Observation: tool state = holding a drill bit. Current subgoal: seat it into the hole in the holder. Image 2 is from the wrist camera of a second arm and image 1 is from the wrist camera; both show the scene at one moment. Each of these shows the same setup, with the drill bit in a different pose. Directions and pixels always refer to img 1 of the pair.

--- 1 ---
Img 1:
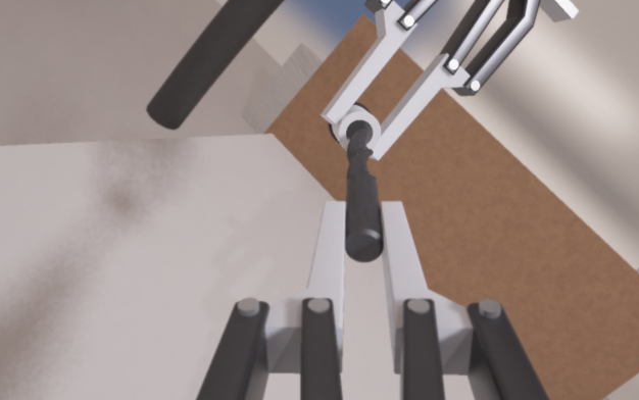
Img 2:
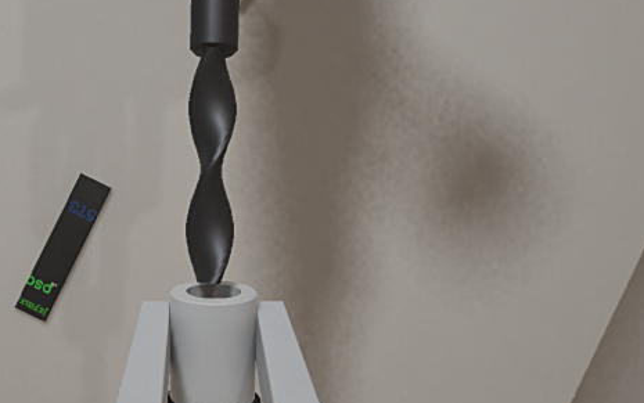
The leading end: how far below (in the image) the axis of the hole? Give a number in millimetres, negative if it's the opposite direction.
+2.0
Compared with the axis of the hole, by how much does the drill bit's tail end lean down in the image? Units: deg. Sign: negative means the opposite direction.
+8
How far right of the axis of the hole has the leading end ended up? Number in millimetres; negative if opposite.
-0.3
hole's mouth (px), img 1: [359, 133]
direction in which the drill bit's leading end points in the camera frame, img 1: [0.02, -0.38, 0.93]
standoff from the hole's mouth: 1.6 mm

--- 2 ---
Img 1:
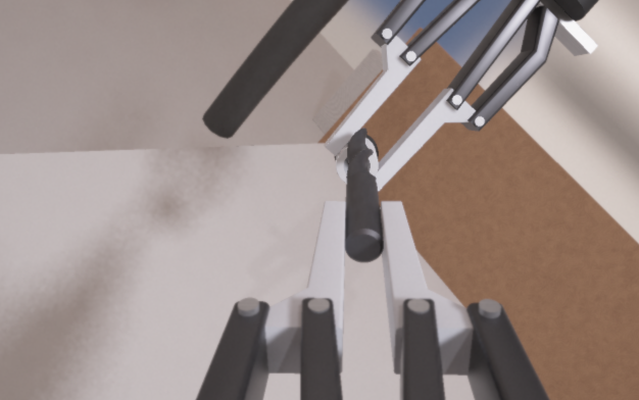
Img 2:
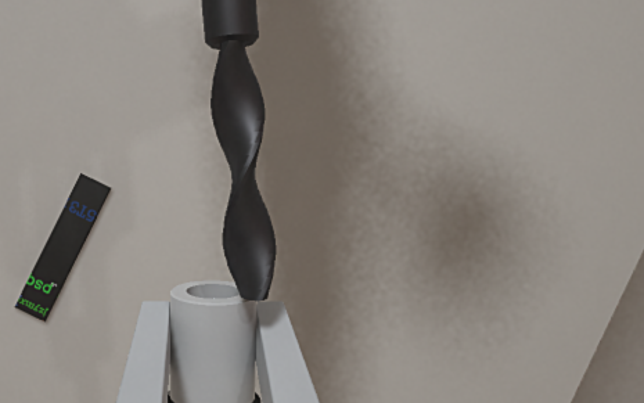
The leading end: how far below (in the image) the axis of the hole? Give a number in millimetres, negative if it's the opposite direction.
-13.3
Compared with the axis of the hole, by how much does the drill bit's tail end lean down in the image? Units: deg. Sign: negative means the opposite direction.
+9
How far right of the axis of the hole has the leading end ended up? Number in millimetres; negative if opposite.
+1.0
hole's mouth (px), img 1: [356, 165]
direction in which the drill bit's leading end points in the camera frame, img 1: [0.02, -0.38, 0.93]
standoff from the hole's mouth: 1.8 mm
